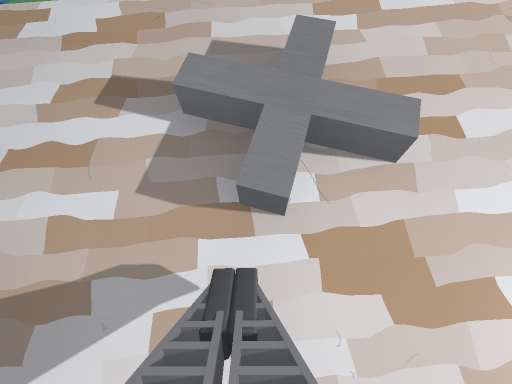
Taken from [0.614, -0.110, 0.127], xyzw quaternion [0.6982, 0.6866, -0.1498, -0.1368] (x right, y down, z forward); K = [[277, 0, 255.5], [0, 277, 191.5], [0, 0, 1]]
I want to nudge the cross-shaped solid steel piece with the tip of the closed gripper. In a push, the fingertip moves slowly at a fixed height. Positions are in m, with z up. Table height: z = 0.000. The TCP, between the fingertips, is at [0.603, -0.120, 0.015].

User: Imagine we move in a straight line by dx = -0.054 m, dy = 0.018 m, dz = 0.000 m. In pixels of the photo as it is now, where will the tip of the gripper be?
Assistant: [276, 158]

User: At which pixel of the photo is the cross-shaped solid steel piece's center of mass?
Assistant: [291, 107]

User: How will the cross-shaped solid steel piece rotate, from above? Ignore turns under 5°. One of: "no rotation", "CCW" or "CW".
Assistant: no rotation
